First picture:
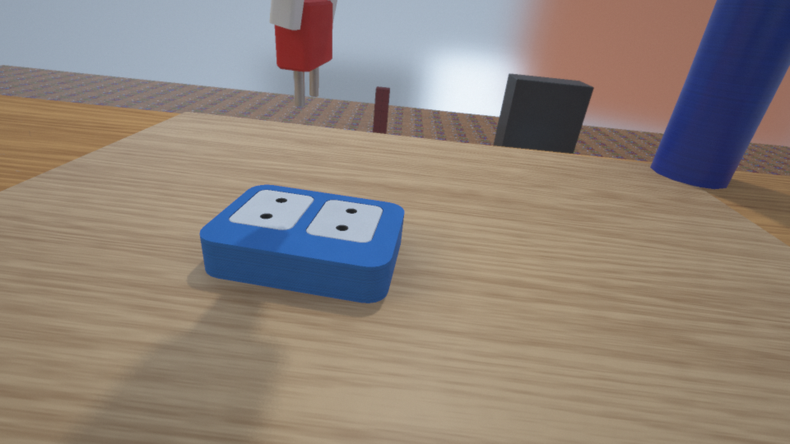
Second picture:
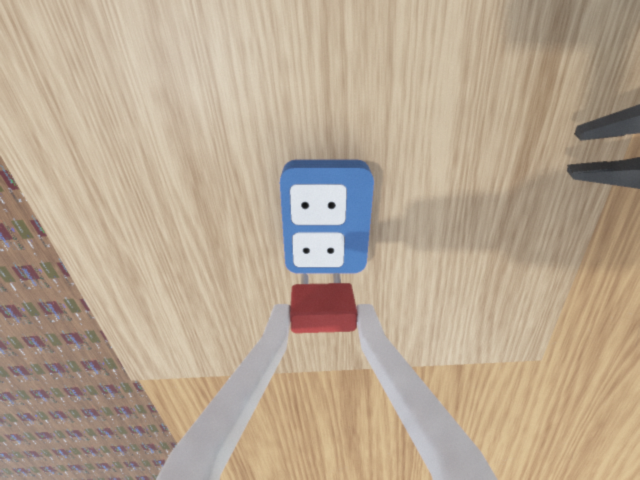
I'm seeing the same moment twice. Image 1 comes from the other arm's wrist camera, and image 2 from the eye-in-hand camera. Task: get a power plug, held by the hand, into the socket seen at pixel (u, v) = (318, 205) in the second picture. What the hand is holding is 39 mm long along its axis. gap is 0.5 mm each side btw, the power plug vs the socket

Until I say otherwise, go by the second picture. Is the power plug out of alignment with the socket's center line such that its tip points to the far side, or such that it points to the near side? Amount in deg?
0 deg
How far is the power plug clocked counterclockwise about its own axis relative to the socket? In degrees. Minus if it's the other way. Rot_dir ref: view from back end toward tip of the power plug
0
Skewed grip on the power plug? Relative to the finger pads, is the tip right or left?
Left
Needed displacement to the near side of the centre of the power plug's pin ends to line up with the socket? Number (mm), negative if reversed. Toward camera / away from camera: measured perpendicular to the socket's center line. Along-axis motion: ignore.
+19.8
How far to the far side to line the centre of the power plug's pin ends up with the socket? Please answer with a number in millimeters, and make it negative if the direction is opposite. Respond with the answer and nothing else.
-19.8
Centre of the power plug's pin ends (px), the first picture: x=307, y=100
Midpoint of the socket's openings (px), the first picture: x=347, y=219
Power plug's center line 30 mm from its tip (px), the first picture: x=305, y=26
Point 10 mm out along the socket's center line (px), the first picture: x=347, y=201
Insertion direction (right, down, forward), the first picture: [-0.09, 0.88, 0.47]
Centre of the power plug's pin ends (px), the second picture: x=320, y=275
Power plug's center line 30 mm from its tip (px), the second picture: x=323, y=310
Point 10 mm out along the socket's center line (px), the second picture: x=318, y=211
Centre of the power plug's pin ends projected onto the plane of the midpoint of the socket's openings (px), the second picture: x=320, y=229
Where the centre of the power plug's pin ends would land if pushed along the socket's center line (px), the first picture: x=308, y=214
